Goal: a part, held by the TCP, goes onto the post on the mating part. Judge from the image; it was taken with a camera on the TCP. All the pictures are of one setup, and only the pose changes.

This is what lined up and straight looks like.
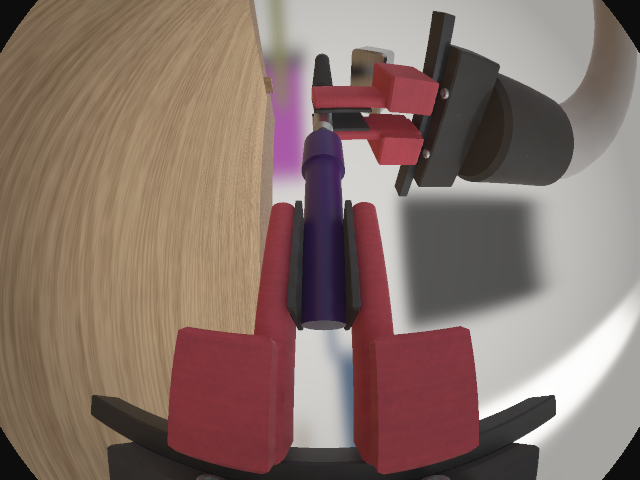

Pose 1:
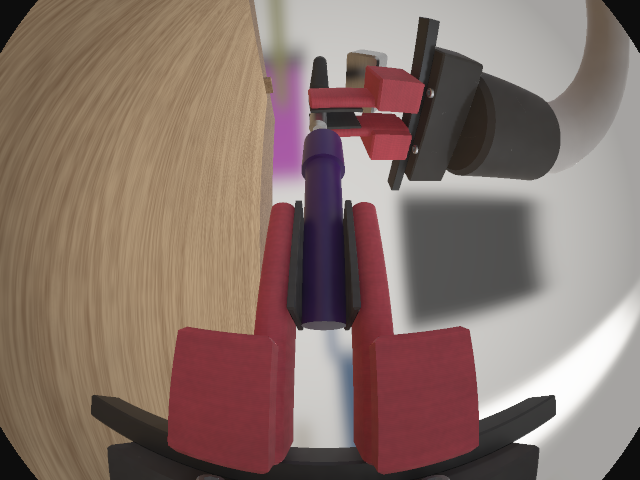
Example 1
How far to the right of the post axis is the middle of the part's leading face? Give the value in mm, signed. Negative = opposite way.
1.9

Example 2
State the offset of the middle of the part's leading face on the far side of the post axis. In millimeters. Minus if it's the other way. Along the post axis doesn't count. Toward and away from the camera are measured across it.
-4.6

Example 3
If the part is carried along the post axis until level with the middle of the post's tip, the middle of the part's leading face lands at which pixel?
(322, 120)

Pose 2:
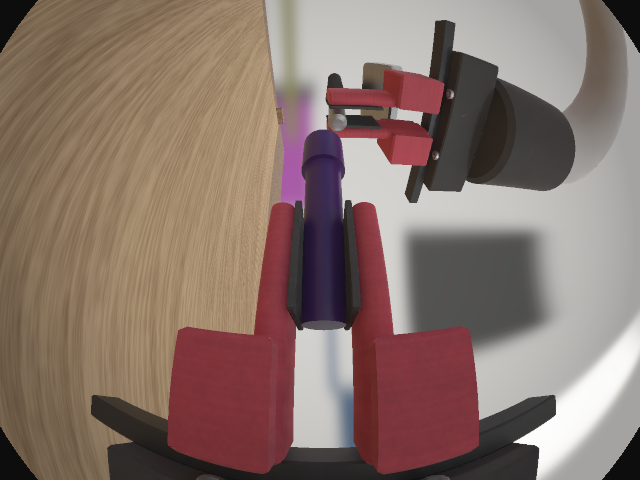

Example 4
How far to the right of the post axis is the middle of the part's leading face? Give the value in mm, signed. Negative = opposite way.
-5.3

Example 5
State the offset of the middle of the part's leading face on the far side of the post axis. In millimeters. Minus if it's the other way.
3.0

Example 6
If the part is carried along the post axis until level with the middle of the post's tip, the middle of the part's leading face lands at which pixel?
(324, 130)

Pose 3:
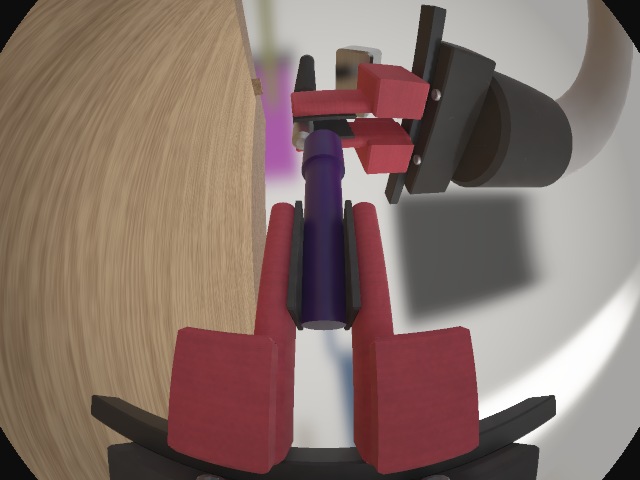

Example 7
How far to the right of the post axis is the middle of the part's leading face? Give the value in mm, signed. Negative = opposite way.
7.2

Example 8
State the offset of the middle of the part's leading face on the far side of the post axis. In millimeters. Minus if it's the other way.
0.7

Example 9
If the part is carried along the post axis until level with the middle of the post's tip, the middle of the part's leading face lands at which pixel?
(323, 144)

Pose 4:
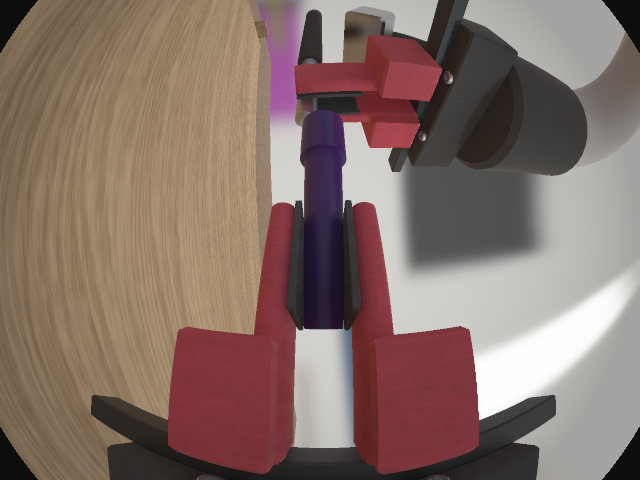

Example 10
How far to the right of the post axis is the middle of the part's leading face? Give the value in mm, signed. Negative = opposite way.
5.7

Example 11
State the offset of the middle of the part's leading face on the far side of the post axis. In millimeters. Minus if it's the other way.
-3.6

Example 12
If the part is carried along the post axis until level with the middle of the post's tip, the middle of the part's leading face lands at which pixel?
(322, 115)

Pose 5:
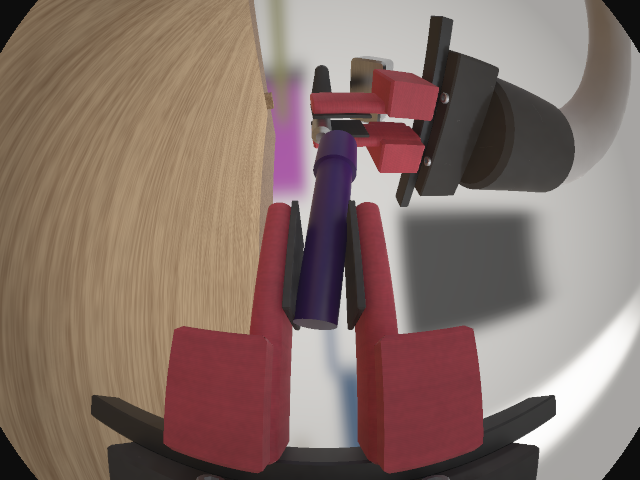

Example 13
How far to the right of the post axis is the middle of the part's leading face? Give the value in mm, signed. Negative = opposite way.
5.8

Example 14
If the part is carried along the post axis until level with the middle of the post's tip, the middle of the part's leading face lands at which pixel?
(337, 137)

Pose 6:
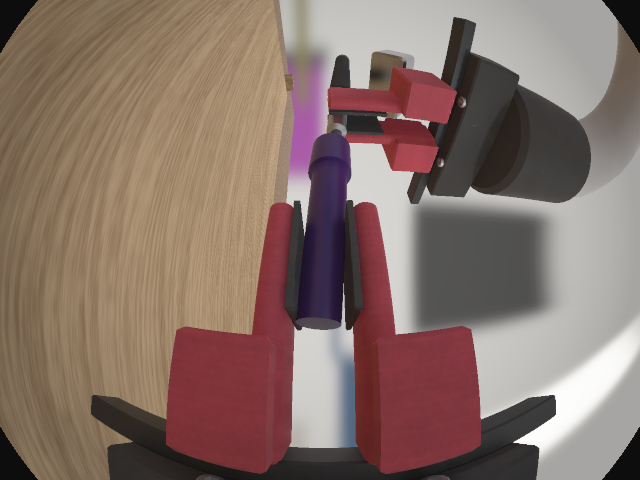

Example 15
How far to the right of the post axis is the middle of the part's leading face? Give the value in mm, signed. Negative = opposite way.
-1.2

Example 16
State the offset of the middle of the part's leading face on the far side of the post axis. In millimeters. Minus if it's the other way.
1.3

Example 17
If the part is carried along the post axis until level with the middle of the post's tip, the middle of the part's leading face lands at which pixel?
(332, 136)

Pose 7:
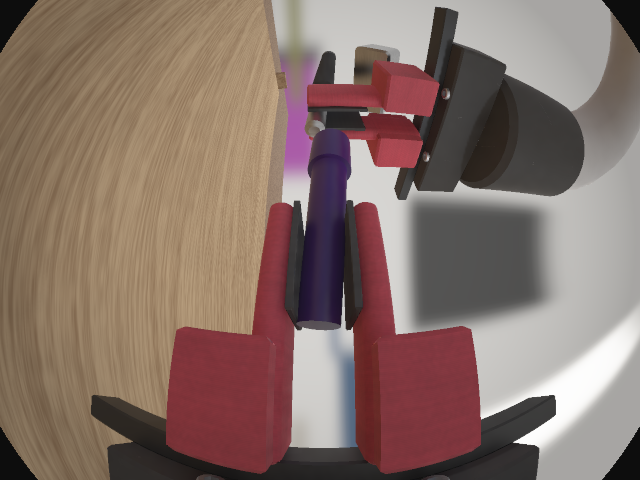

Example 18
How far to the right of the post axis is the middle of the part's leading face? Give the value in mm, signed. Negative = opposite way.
6.6

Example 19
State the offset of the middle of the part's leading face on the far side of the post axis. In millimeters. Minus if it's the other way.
0.3

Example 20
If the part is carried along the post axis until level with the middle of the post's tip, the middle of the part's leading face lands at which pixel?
(331, 133)
